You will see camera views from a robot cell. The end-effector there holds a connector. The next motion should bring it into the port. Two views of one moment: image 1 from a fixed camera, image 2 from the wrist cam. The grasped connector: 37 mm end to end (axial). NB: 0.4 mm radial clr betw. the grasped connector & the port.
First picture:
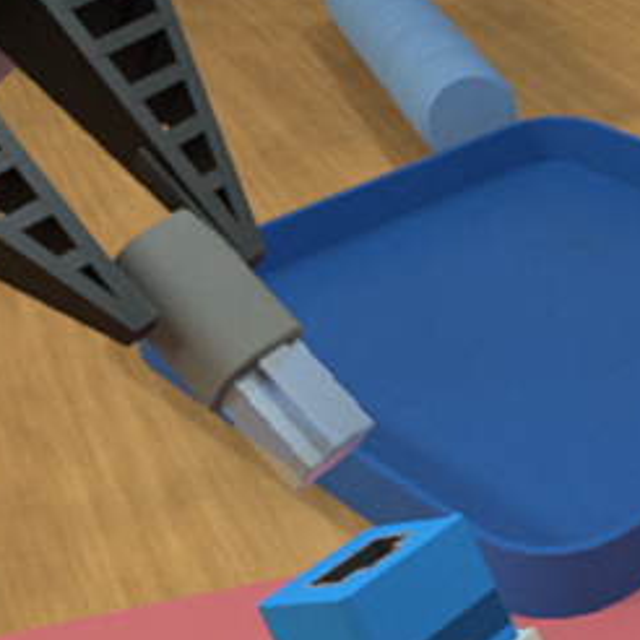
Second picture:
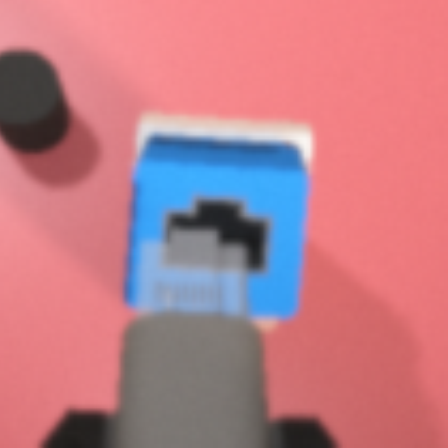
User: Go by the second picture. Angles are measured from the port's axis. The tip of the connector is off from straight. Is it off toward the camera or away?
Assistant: toward
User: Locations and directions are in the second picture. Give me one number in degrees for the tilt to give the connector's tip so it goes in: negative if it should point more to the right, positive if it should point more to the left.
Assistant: -5°
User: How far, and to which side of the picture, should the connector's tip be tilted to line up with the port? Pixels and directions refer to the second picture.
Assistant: 5° to the right
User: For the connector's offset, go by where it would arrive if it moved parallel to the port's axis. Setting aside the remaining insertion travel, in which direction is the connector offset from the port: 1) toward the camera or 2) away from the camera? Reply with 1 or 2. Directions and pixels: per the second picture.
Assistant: 1
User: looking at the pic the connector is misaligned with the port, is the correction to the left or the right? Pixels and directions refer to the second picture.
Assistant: to the right
